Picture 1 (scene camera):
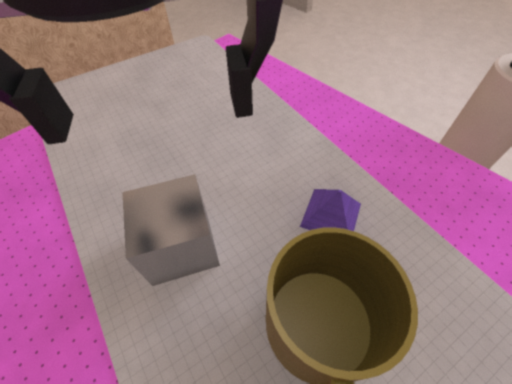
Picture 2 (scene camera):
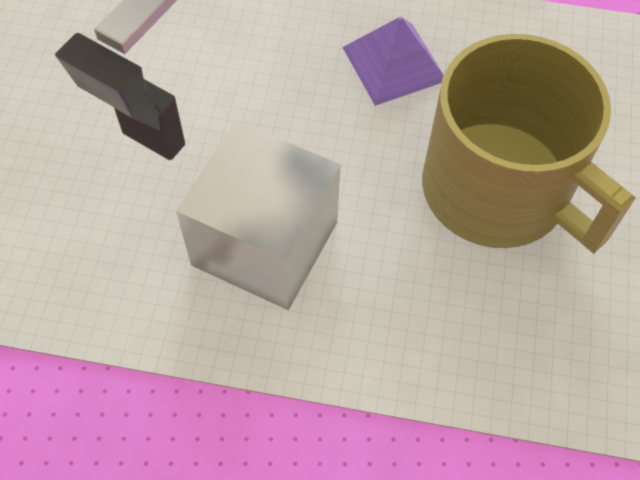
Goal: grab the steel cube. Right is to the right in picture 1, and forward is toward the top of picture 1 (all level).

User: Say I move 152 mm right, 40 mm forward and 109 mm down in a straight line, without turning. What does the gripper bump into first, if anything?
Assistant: Nothing
